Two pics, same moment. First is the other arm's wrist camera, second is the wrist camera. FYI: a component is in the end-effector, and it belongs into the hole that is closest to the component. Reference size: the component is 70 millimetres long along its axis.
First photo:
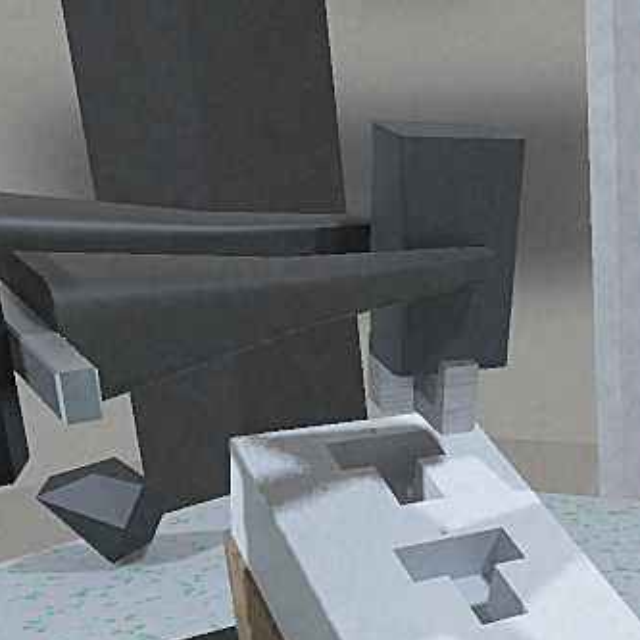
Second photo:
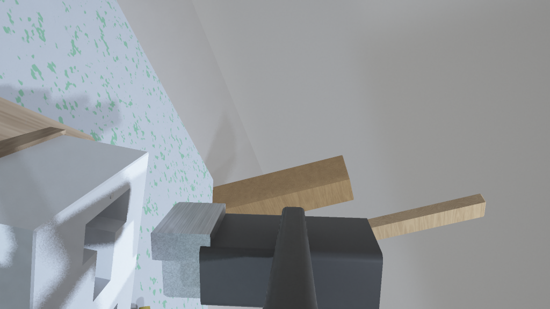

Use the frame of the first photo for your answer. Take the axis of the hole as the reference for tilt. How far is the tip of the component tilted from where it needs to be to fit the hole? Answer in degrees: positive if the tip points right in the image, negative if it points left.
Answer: +5°
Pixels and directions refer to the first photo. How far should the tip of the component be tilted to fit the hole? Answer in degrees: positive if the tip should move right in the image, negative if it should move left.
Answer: -5°
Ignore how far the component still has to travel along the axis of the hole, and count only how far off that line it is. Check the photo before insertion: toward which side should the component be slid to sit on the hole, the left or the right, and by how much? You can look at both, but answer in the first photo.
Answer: The left, 8 mm
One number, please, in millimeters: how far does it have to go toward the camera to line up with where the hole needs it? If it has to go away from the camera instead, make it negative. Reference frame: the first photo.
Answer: +2 mm
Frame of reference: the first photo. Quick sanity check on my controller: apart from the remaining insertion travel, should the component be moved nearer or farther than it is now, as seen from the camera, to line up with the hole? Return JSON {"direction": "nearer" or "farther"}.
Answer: {"direction": "nearer"}
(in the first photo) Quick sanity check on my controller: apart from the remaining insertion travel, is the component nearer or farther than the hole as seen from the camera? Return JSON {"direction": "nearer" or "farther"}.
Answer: {"direction": "farther"}
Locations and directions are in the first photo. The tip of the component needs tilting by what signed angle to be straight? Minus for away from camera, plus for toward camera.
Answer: -9°
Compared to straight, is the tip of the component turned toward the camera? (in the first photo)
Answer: Yes
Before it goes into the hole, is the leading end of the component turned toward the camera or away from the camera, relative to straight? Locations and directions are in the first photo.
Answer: toward
